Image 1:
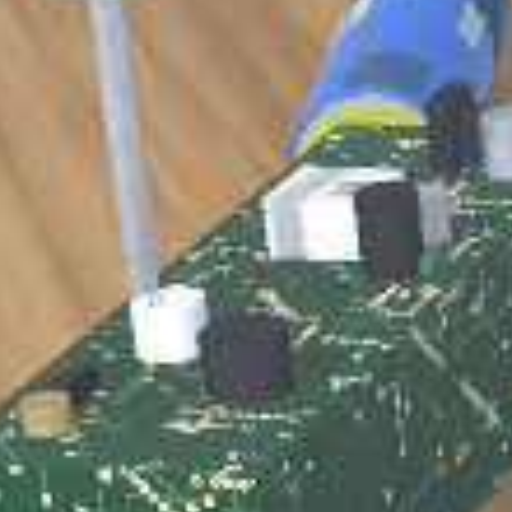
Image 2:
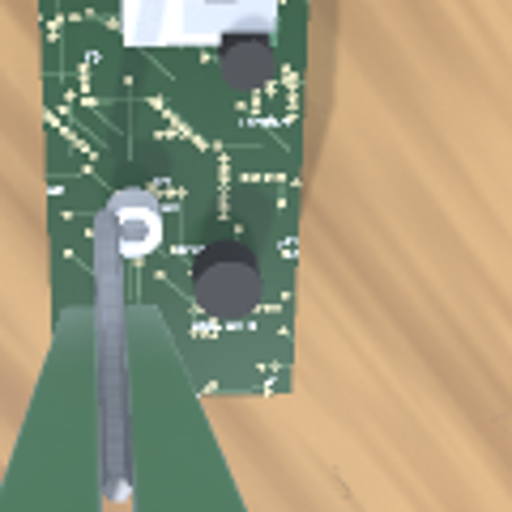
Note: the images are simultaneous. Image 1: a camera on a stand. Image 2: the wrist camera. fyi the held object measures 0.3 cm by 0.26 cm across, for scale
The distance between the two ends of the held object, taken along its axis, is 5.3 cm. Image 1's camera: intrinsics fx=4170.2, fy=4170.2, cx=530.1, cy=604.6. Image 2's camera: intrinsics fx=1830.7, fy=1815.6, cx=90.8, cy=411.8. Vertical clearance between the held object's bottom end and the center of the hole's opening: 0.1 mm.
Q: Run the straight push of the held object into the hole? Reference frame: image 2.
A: No. Move the held object 3.0 mm right and 1.8 mm to the far side. Then push it straight in.
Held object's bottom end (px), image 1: (143, 289)
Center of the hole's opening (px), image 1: (167, 300)
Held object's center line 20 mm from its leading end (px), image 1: (113, 70)
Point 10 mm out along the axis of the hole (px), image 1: (152, 191)
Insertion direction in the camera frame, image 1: [0.09, 0.90, 0.42]
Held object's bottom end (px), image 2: (106, 219)
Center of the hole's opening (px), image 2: (134, 231)
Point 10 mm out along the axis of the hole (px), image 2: (136, 273)
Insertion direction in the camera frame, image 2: [-0.01, -0.55, 0.84]
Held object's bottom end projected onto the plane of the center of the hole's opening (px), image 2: (106, 218)
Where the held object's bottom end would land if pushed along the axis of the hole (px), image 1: (144, 291)
